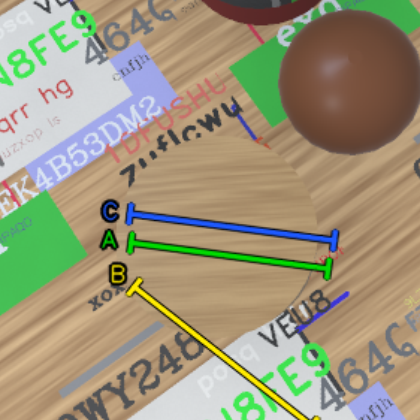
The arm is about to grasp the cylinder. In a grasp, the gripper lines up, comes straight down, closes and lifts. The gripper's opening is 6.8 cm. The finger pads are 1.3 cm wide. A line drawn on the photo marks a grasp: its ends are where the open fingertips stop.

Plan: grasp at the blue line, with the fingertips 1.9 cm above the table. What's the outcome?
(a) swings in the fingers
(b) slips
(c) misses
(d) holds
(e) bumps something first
d
